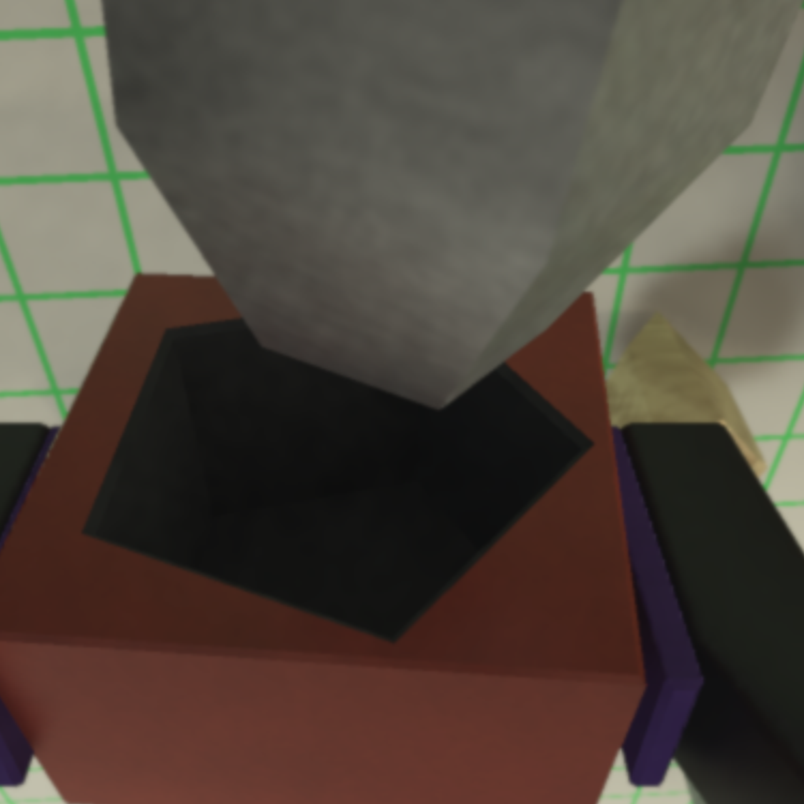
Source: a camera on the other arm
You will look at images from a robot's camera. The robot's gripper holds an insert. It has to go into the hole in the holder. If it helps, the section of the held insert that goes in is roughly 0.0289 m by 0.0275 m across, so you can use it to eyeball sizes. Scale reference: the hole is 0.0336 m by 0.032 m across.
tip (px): (398, 308)
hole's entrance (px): (333, 430)
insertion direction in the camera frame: [0.01, 0.68, 0.74]
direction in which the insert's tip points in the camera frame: [-0.11, 0.67, 0.74]
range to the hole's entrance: 6.3 cm
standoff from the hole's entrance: 13.0 mm
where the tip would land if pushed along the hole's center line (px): (397, 466)
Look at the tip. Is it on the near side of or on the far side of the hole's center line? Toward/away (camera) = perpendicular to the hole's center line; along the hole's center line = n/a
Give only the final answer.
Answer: near side
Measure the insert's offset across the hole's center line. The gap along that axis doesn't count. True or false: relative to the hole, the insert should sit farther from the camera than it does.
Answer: True
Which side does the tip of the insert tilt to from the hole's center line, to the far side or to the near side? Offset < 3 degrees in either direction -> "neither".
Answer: neither
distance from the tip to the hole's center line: 5.8 mm
